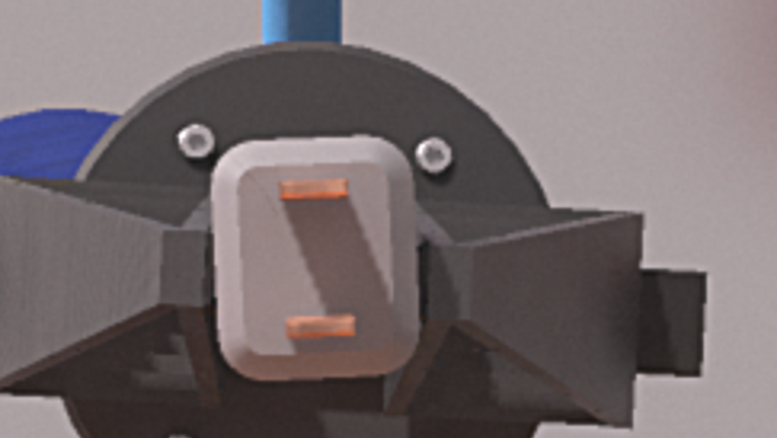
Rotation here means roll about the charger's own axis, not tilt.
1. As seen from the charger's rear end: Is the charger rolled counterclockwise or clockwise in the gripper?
clockwise
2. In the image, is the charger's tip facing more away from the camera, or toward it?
toward
